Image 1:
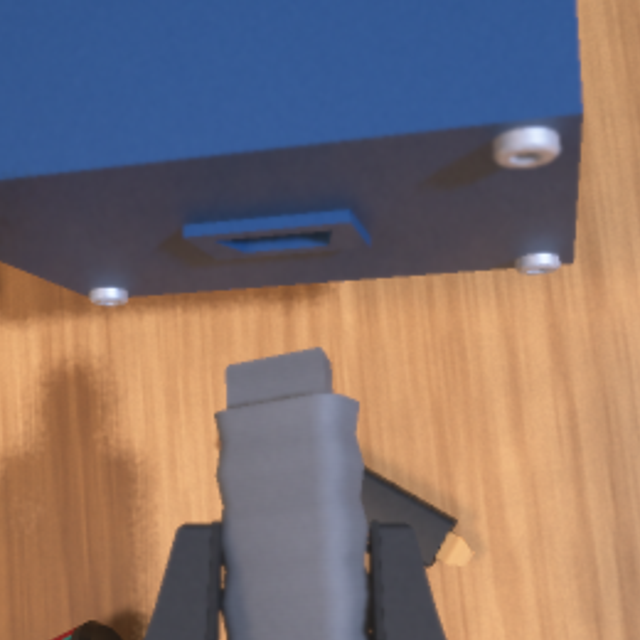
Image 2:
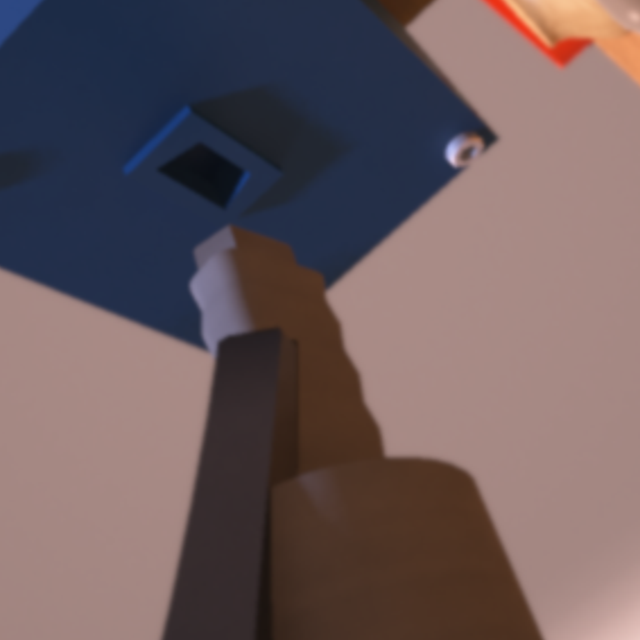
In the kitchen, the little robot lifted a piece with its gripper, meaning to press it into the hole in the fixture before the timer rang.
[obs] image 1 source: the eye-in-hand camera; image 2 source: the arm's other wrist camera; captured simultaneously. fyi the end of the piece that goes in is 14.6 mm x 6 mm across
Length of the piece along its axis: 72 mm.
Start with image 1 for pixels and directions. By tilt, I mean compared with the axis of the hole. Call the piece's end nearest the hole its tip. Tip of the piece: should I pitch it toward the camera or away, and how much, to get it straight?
Toward, 8°
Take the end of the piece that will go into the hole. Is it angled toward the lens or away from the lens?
Away from the lens
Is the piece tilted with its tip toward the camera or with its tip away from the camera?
It's tilted 8° with its tip away from the camera.
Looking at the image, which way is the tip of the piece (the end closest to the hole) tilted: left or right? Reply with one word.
left
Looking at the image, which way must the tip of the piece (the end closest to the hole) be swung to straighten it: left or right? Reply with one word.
right
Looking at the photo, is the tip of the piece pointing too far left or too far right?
It's pointing too far left.
